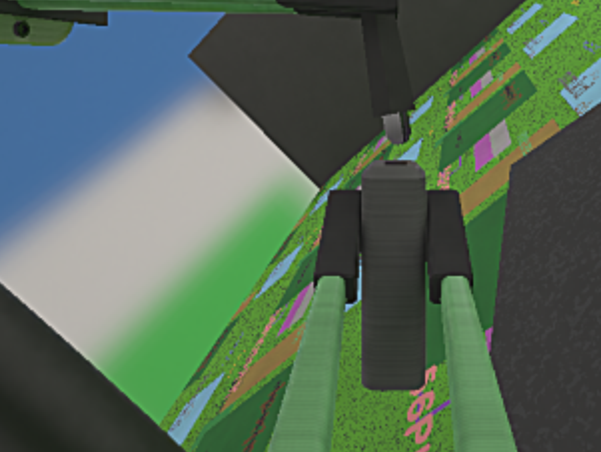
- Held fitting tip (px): [400, 143]
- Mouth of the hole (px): [395, 163]
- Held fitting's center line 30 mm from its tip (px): [380, 27]
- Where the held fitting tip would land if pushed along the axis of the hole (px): [400, 163]
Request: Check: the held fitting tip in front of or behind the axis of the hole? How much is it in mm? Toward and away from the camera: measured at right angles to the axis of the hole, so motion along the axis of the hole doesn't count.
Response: Unclear from this view: somewhere between 6.0 mm in front and 7.0 mm behind. I'd look again from closer, or from another side.
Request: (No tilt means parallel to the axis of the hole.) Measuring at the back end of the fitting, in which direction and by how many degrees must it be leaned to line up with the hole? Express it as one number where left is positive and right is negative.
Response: -10°
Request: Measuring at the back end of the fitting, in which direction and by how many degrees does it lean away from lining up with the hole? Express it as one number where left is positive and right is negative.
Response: +10°
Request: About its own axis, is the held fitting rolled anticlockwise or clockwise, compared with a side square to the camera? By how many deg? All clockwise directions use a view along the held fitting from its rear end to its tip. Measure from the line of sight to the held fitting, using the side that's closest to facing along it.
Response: Hard to tell from this view: probably between 65° clockwise and 16° clockwise. A closer look or another angle would help.
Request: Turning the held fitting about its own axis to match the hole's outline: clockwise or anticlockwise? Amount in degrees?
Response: Hard to tell from this view: probably between 19° anticlockwise and 67° anticlockwise. I'd look again from closer, or from another side.
